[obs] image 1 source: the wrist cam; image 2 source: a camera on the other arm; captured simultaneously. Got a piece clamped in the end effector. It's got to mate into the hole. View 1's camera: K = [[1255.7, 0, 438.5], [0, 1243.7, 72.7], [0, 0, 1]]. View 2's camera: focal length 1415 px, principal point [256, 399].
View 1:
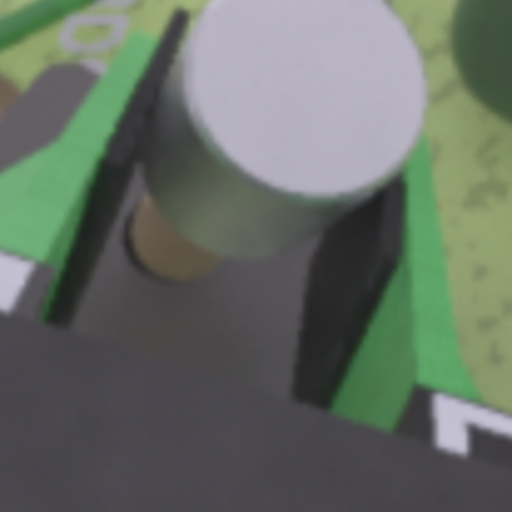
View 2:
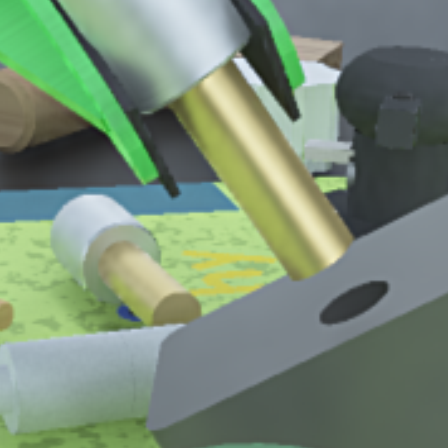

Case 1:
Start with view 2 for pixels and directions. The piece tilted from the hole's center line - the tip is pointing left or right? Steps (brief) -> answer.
Tip at [321, 257]
30 mm back along its center line: [186, 60]
If it were straight, that would be at [209, 47]
The difference has a component of 27.2 px left
At about 8.32 px/mm, that's 27.2 / 8.32 = 3.3 mm
Its rear end leans asin(3.3 / 30) = 6° that way, so its tip points right
=> right

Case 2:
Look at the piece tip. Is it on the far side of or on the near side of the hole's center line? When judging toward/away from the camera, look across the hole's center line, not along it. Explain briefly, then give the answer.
View 2: tip at [321, 257], hole at [353, 302]
View 1: tip at [181, 231], hole at [172, 236]
Let g be the gap along the axis, d the offset away from view 2's camera, and s the offset to the right in view 2
s ≈ -1.0 mm
In view 2 it looks 6.9 mm out along the axis: 0.94 g + 0.35 d = 6.9
In view 1 it looks 0.7 mm out along the axis: 0.31 g - 0.94 d + 0.15 s = 0.7
Solving: g = 6.8 mm, d = 1.4 mm
=> far side

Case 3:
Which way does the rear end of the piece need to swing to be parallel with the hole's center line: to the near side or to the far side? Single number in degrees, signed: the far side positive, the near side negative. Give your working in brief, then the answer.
If it were straight, the piece would be seen about 72° from end-on
It's seen about 74° from end-on
Its rear end leans 74 - 72 = 2° to the far side, so its tip points to the near side
=> -2
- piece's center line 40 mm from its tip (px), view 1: [286, 109]
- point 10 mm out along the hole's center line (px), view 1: [182, 205]
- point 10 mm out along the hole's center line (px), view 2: [319, 236]
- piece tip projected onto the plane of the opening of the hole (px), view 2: [345, 302]
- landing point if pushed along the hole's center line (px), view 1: [174, 251]

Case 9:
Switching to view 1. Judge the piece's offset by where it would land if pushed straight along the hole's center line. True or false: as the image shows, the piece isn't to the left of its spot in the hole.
True
